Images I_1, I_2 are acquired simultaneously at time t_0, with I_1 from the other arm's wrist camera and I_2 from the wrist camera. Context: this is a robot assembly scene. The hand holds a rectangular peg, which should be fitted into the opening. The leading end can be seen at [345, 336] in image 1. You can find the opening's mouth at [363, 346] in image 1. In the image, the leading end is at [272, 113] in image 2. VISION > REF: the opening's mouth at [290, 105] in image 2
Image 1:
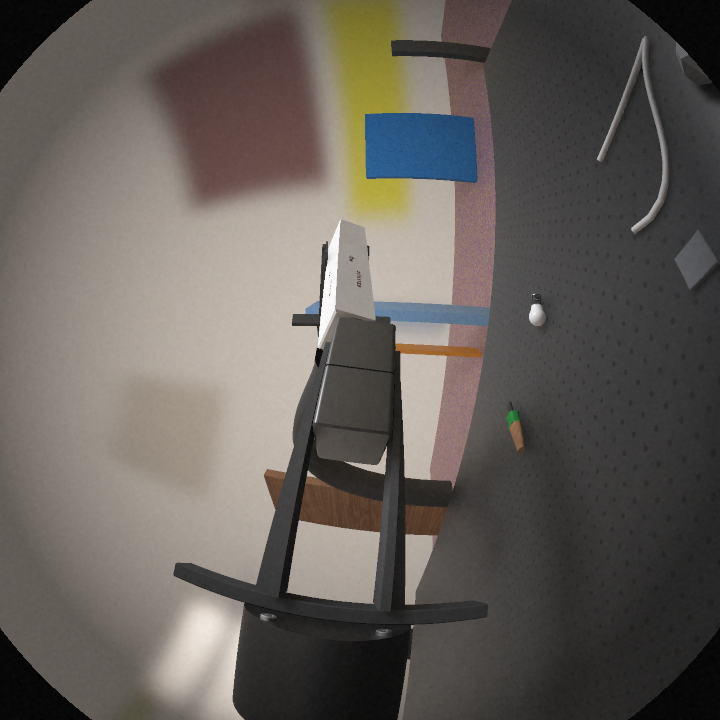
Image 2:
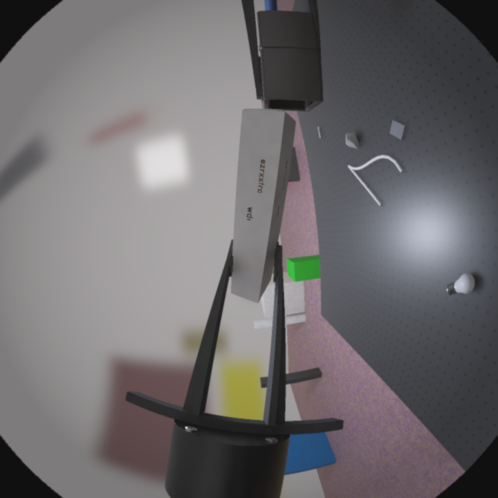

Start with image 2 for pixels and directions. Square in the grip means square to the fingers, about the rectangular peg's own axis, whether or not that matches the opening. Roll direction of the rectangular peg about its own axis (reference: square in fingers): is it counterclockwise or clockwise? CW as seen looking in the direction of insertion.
counterclockwise
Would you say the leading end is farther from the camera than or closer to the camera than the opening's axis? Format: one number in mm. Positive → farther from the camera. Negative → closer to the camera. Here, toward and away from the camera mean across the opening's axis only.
0
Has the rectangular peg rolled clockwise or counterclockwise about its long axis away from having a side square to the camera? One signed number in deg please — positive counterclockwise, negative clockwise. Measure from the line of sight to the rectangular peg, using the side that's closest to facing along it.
18
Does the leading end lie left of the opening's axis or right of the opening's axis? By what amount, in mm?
left, 11 mm
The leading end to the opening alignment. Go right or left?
right
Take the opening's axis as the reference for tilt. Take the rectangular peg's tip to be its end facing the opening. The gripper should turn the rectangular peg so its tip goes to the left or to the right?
So the tip goes to the left.
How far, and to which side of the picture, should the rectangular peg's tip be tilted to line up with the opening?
8° to the left
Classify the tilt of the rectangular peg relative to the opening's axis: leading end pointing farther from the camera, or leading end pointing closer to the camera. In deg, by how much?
farther, 1°
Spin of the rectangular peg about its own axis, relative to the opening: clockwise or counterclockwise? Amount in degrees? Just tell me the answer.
counterclockwise, 18°
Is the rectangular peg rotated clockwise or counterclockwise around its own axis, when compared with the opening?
counterclockwise
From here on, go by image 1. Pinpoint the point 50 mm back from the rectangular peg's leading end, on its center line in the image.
[345, 285]
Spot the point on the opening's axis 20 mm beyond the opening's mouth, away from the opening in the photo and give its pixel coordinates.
[366, 321]
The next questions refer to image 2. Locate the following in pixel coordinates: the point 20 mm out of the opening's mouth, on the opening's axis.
[291, 137]
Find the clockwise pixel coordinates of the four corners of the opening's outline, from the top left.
[269, 100], [316, 101], [305, 110], [269, 110]
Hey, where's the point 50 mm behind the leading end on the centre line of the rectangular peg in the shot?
[263, 191]
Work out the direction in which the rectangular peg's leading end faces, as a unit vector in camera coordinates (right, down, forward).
[0.08, -0.85, -0.51]
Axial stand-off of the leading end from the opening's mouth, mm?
5 mm
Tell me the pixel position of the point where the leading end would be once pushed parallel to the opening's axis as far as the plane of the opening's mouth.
[271, 105]
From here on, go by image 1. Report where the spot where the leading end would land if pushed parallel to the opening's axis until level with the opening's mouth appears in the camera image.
[343, 342]
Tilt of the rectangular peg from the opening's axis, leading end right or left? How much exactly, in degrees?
right, 8°
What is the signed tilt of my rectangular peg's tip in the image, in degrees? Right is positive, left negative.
8°
